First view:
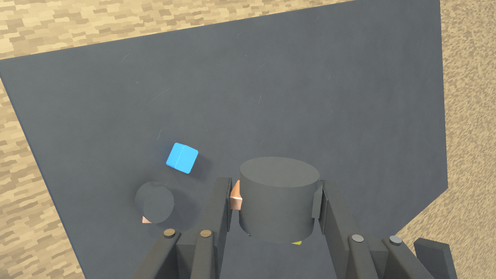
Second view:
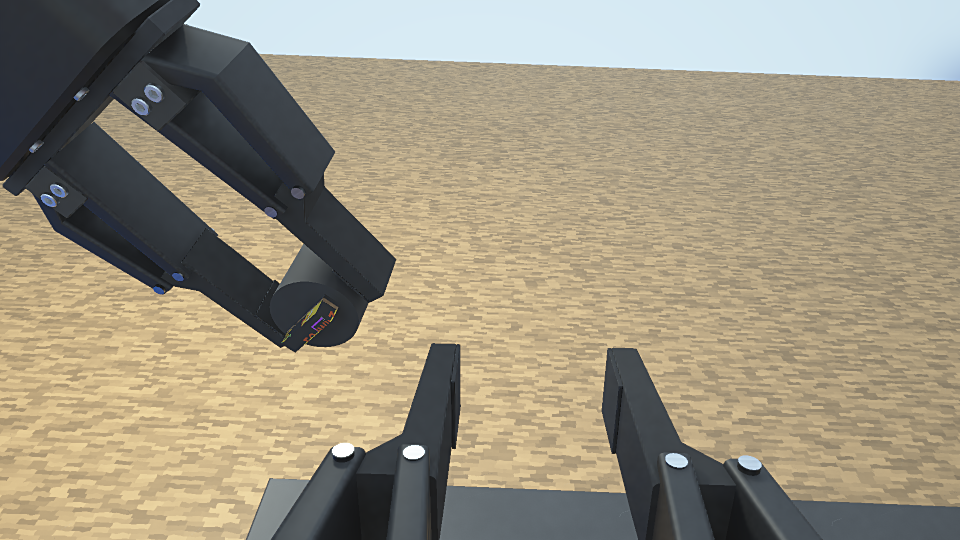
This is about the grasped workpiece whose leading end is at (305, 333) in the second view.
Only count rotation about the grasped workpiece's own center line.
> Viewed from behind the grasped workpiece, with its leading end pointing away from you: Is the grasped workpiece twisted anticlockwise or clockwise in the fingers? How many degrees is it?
clockwise, 11 degrees
